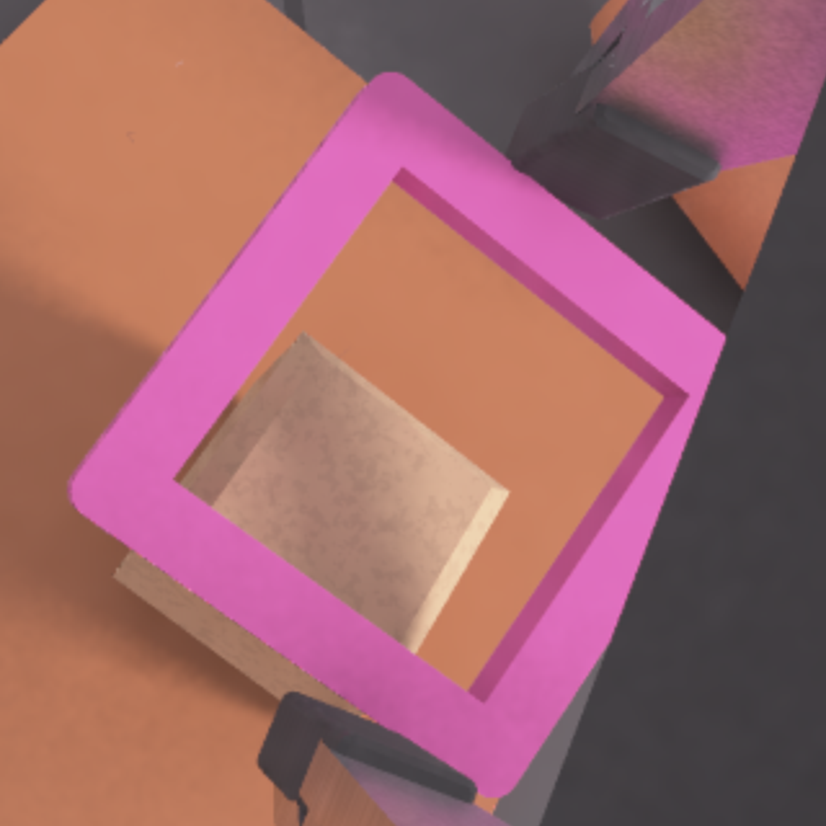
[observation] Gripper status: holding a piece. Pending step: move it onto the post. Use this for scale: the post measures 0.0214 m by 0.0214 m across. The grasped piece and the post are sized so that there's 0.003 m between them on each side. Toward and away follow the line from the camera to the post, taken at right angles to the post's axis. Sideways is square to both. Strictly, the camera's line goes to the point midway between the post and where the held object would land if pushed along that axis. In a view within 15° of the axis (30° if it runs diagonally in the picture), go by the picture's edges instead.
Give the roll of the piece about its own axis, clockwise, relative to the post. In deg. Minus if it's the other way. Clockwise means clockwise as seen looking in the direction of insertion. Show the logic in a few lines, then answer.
Across its leading end, its midline runs from (274, 650) to (566, 234)
Matched to the post, that would run from (267, 645) to (573, 239)
So it's rolled about 2° counterclockwise
=> -2

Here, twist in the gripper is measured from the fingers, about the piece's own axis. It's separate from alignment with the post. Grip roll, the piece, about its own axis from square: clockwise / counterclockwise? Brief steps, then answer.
Across its leading end, its midline runs from (274, 650) to (566, 234)
Square in the fingers, that would run from (326, 678) to (519, 204)
So it's rolled about 13° clockwise
=> clockwise

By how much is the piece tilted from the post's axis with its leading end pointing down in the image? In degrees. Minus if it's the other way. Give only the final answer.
-9

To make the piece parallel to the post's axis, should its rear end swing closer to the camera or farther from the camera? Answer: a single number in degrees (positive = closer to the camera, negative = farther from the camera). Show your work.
Leading end at (425, 435)
10 mm back along its center line: (464, 434)
If it were straight, that would be at (487, 387)
The difference has a component of 40.5 px closer to the camera
At about 12.02 px/mm, that's 40.5 / 12.02 = 3.4 mm
Its rear end leans asin(3.4 / 10) = 20° that way, so its leading end points farther from the camera
=> -20

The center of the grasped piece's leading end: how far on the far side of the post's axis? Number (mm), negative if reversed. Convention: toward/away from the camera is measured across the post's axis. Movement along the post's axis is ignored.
3.9
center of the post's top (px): (353, 503)
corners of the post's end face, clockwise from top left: (320, 354), (491, 487), (388, 660), (202, 520)
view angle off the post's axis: 29°
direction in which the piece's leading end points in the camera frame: [-0.28, 0.04, 0.96]
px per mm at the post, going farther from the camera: 11.5
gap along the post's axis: 7.8 mm
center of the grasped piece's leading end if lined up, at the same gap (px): (395, 471)
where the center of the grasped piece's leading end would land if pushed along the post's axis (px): (382, 469)
